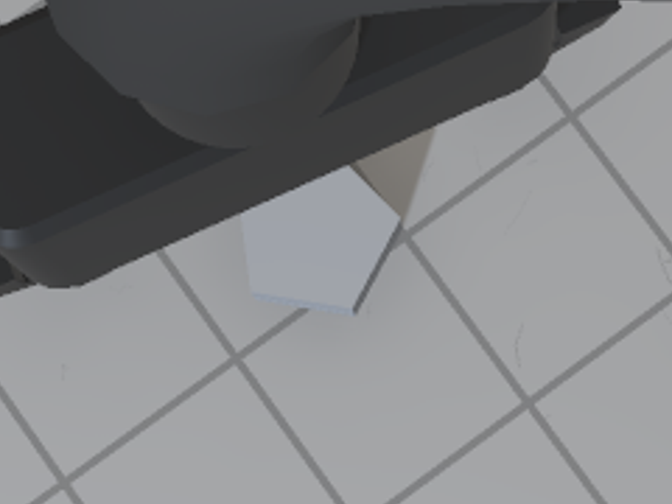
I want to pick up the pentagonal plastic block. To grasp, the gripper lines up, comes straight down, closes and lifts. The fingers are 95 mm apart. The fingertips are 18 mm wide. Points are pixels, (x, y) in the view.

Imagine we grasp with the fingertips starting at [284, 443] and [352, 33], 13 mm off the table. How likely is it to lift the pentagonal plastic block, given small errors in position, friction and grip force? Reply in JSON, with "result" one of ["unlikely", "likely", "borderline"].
{"result": "borderline"}
